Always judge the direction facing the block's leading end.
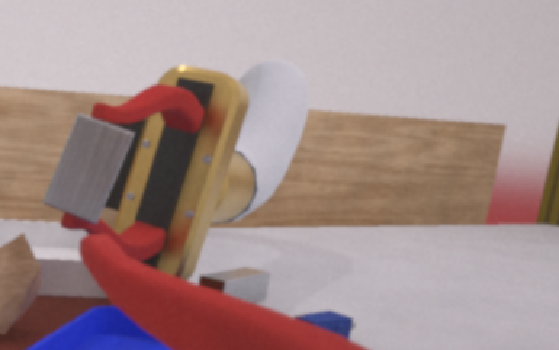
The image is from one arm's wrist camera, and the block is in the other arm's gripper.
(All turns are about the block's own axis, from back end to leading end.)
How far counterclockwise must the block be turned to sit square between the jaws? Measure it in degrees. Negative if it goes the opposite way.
6
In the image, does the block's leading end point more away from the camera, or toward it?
Toward
